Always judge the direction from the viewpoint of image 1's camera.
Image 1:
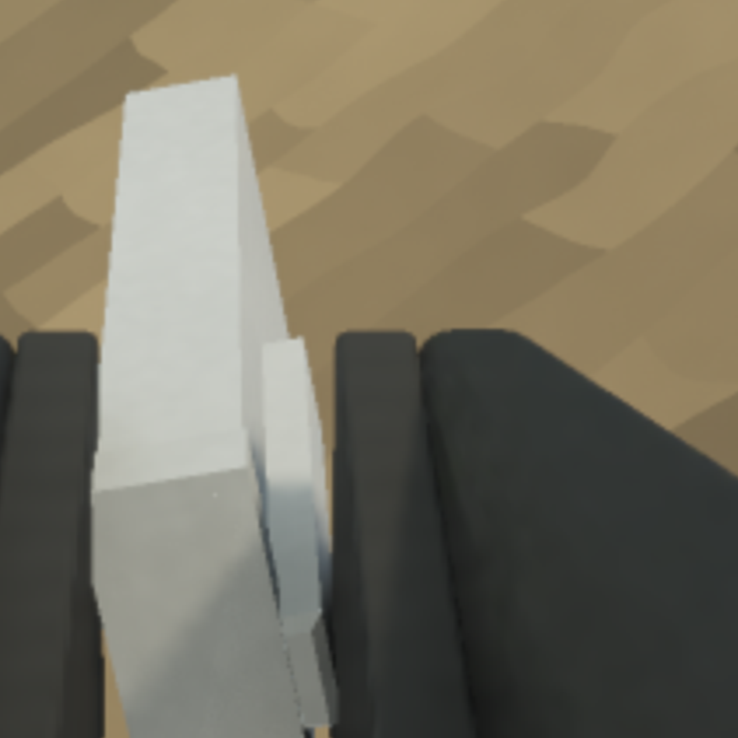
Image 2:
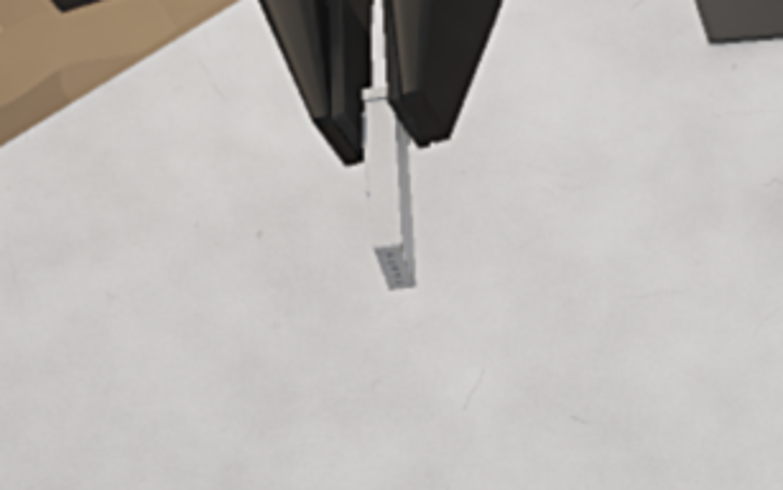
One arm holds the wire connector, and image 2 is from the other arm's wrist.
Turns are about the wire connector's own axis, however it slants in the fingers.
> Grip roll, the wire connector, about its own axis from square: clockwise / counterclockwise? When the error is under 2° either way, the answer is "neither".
counterclockwise
